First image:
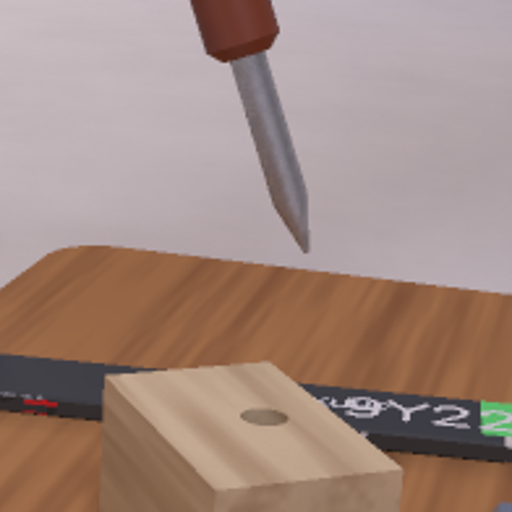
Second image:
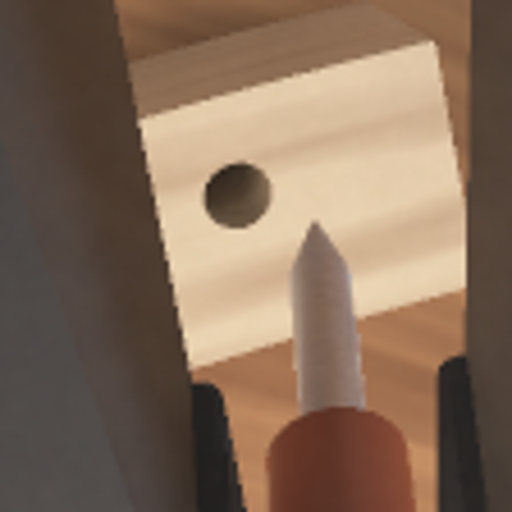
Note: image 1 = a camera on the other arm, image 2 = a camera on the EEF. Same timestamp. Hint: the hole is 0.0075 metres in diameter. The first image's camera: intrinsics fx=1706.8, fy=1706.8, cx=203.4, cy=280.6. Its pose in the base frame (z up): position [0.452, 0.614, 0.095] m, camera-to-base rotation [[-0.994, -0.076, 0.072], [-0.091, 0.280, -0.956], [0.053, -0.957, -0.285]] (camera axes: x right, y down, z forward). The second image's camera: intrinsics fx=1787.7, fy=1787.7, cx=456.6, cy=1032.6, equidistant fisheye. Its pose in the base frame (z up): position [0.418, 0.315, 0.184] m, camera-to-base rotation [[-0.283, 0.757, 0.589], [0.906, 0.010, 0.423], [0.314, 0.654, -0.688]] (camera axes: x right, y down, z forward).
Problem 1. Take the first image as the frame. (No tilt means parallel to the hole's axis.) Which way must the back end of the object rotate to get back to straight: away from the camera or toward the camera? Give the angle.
Toward the camera, 6.2°

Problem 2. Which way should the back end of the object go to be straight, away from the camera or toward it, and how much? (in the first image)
Toward the camera, 6.2 degrees.

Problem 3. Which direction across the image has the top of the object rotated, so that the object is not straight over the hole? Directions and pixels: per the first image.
Left

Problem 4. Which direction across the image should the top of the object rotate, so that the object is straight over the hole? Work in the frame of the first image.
Right
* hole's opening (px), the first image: (264, 417)
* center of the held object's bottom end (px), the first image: (306, 252)
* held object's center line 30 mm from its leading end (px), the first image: (248, 60)
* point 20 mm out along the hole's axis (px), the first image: (272, 293)
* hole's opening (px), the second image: (238, 196)
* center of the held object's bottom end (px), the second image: (315, 224)
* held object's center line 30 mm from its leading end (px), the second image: (335, 437)
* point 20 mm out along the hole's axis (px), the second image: (281, 249)
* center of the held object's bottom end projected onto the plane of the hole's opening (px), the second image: (251, 155)
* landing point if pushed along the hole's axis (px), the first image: (294, 420)

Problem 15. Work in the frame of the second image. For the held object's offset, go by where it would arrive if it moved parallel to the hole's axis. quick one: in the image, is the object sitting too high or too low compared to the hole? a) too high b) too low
a

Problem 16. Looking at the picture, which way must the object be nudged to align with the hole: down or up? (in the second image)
Down
